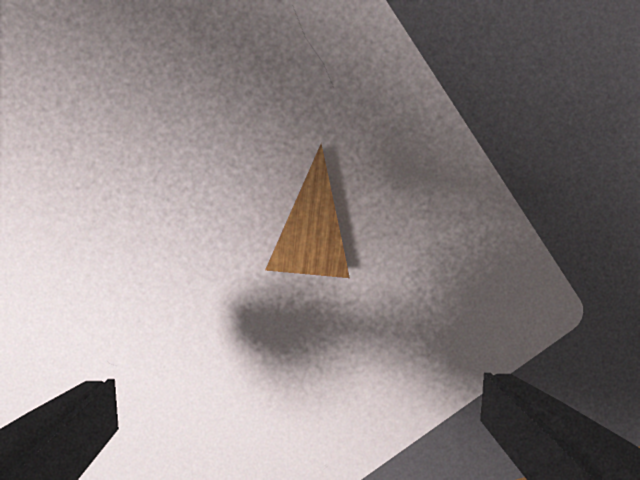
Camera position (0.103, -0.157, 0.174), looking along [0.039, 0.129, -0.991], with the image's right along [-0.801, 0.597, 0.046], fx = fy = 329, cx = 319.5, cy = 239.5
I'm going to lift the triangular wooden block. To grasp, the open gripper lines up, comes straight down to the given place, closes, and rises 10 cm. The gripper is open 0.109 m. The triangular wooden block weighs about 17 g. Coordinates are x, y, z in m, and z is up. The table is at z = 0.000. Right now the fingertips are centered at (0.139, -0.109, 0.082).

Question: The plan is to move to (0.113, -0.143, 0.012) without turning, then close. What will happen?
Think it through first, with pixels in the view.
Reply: Open fingertips: (194, 233) and (414, 234)
Their height above the table: 0.012 m
Way in: clear.
The fingers overlap it by 0.011 m from their tips.
Width at the pads: 0.033 m
Once gripped, the pads press on it about 20° from head-on.
Weight: about 17 g
Center of mass: (311, 229), 0.003 m horizontally from the middle of where it's gripped
The pads can hold that.
Answer: It's held firmly, and lifts cleanly.

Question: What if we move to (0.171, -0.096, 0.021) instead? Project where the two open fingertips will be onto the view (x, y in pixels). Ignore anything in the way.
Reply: (156, 382) and (378, 378)

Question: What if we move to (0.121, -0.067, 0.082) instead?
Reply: (258, 469) and (598, 459)

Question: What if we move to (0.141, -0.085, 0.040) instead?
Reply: (207, 386) and (455, 382)
